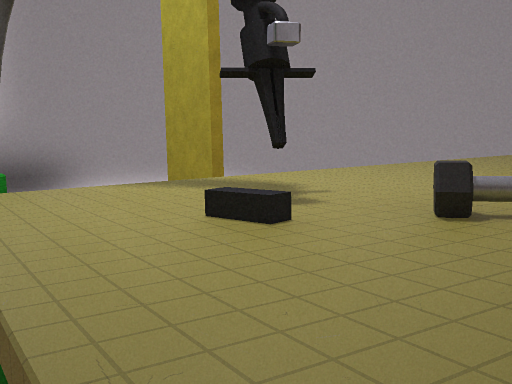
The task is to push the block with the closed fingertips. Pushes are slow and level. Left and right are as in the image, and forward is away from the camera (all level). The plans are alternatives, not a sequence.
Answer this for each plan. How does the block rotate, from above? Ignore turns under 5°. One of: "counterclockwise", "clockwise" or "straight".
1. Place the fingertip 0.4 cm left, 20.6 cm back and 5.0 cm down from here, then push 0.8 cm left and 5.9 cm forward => counterclockwise
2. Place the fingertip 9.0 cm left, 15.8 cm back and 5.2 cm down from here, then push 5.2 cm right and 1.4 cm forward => clockwise
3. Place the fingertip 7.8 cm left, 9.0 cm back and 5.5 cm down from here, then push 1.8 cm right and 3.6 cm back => straight
